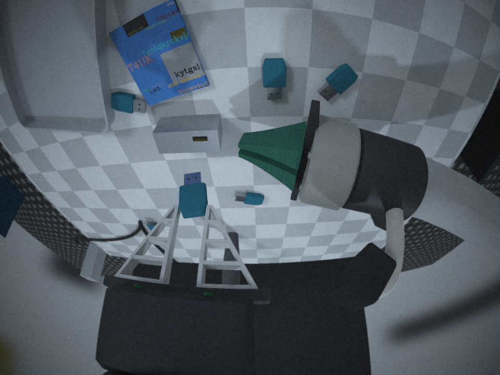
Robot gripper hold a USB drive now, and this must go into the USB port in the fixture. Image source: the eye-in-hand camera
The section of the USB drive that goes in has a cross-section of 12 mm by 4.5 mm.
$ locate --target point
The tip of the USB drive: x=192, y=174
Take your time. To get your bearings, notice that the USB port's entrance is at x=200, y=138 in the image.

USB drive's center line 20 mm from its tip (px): x=193, y=196
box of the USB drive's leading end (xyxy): [183, 171, 201, 178]
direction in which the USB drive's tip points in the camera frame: [-0.19, -0.73, 0.66]
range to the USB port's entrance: 18.4 cm
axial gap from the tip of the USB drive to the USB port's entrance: 39 mm
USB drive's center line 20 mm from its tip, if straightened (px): x=187, y=197
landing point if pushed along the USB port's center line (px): x=201, y=139
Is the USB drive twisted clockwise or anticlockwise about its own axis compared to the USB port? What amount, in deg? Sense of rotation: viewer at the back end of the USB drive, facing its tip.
0°
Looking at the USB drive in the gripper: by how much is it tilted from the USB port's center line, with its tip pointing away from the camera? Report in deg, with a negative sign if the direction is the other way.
7
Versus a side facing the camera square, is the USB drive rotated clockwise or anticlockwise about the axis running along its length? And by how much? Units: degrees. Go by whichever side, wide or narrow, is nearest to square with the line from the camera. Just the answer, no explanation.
10° anticlockwise
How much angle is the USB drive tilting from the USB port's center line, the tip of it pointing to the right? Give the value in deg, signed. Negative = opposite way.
-9
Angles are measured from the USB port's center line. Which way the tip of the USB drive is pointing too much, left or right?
It points too much to the left.
